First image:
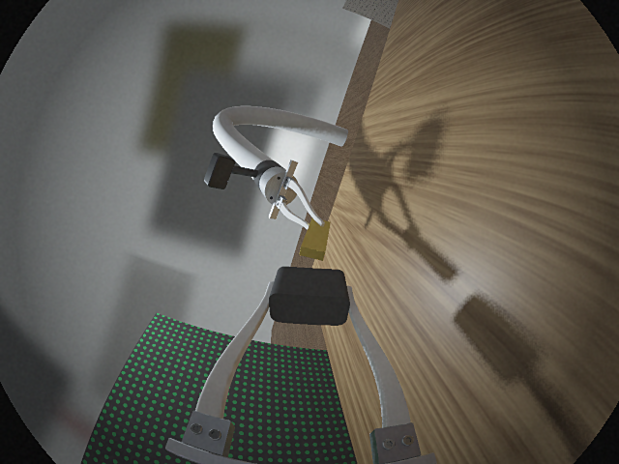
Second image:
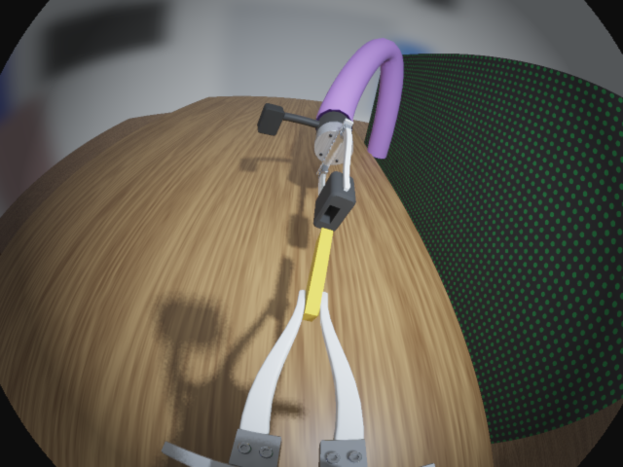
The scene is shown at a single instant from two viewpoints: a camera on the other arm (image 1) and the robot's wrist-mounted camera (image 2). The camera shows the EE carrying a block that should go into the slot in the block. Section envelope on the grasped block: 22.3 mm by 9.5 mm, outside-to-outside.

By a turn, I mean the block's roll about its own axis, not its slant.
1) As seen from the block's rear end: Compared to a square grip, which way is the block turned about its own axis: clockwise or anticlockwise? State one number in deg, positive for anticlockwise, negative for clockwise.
-11
